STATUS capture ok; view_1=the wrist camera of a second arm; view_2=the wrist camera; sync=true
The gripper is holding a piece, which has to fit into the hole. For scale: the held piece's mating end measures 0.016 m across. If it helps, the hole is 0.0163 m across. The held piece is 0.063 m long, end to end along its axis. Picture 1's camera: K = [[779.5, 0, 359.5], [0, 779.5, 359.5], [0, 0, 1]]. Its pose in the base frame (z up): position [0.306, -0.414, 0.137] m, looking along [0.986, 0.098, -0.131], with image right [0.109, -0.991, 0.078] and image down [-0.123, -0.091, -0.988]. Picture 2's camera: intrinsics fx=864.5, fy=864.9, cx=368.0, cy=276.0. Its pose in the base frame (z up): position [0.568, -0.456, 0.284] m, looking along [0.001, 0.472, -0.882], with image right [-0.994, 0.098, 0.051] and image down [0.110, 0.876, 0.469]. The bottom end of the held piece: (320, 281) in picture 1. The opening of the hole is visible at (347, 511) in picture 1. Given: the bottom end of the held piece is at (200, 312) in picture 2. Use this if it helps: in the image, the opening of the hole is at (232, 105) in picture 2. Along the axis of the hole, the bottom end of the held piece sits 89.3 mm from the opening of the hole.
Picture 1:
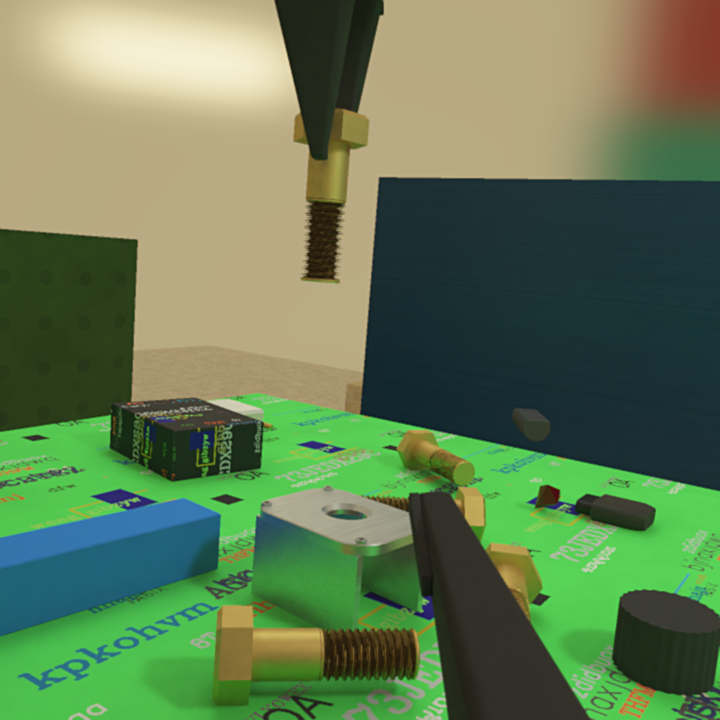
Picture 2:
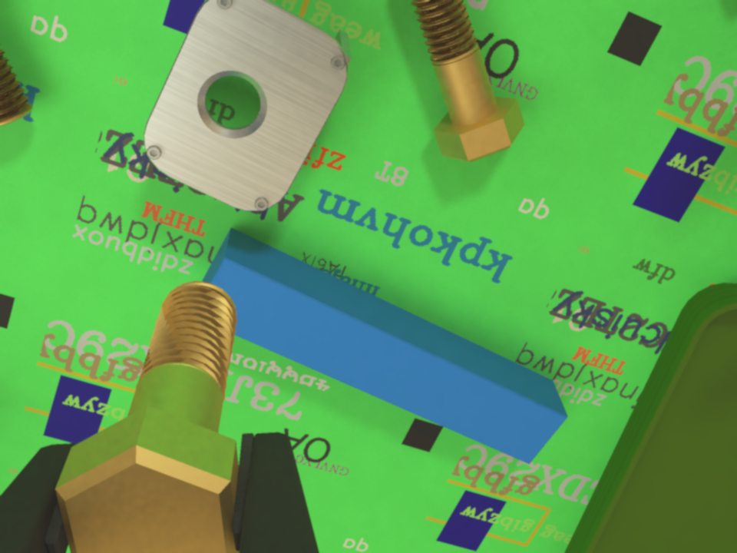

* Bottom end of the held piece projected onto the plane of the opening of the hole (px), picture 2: (235, 162)
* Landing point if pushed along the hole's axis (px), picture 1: (304, 504)
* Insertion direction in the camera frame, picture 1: [-0.08, 0.99, 0.13]
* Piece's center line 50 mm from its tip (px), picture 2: (161, 471)
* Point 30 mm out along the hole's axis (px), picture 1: (352, 437)

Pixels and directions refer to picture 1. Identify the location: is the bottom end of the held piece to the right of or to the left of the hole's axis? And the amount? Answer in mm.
Left, 17 mm

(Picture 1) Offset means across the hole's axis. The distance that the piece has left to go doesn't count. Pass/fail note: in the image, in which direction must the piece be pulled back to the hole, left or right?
Right

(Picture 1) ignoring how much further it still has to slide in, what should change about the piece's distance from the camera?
make it closer
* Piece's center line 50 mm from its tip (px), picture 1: (329, 148)

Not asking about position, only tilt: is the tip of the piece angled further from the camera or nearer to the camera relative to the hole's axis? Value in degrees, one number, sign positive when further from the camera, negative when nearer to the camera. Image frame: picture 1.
0.0
